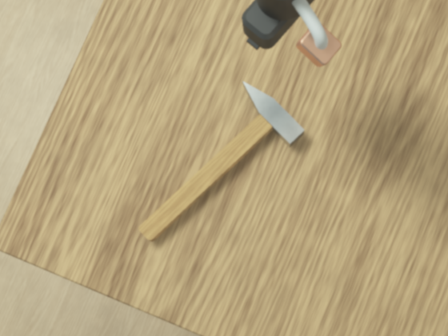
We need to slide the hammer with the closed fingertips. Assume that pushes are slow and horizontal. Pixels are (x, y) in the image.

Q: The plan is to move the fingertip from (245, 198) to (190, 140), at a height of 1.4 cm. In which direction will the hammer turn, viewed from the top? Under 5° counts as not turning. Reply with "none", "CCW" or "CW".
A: CW
